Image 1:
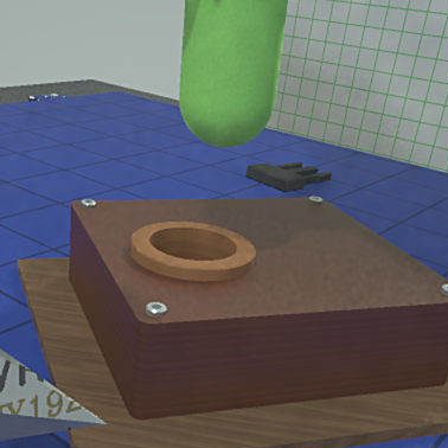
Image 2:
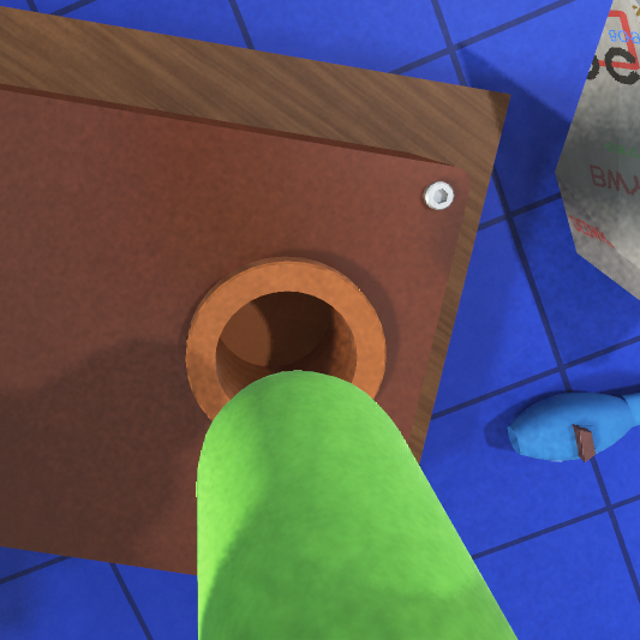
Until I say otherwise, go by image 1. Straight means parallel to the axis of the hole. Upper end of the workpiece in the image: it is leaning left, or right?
left
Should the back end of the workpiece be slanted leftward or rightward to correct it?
It should be slanted rightward.
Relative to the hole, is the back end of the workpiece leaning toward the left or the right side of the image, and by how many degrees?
Toward the left side, 2 degrees
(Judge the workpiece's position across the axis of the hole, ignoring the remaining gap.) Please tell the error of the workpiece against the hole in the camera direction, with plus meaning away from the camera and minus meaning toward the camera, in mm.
-1 mm
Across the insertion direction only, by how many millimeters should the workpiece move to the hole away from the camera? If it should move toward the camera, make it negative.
+1 mm
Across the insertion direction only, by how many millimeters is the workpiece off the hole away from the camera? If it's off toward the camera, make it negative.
-1 mm
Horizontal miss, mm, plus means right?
5 mm
